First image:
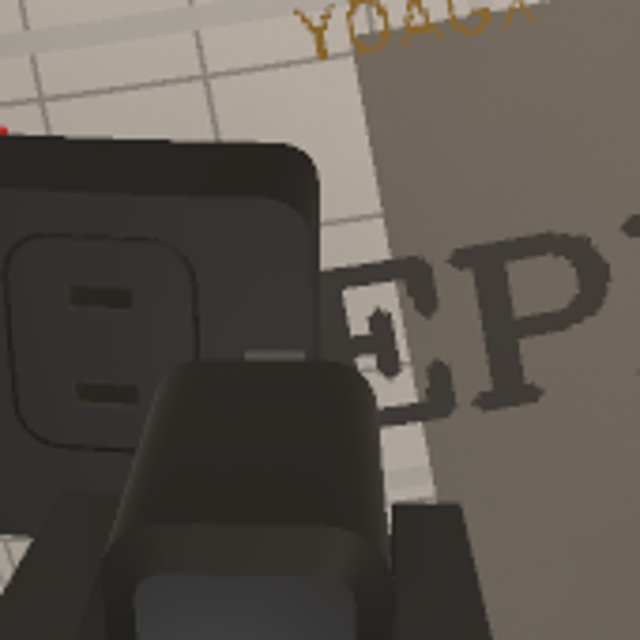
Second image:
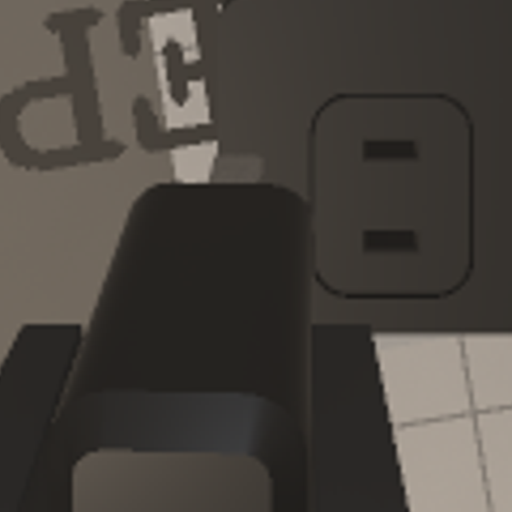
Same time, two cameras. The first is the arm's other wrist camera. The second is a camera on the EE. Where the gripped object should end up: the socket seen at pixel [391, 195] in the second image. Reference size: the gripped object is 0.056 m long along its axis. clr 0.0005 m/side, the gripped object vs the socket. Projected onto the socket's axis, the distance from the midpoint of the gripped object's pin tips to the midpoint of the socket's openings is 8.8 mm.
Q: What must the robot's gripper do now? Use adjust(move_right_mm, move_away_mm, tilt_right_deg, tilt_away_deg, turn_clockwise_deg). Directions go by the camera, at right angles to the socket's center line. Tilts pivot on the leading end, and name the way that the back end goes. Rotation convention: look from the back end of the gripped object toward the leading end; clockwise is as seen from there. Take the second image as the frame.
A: adjust(20.8, 3.4, 2, -3, 0)

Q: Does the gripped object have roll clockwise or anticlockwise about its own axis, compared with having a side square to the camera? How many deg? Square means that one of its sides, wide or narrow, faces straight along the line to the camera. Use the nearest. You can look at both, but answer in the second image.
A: anticlockwise, 10 degrees
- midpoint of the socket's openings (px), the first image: (102, 347)
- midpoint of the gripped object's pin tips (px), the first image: (276, 408)
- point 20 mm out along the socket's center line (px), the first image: (65, 426)
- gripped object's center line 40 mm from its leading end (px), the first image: (258, 598)
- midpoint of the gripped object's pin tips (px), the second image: (238, 207)
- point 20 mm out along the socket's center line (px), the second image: (407, 275)
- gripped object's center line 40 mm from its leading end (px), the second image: (198, 444)
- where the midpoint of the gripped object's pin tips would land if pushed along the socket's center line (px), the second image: (242, 177)
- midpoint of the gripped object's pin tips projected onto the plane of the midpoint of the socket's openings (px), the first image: (281, 374)
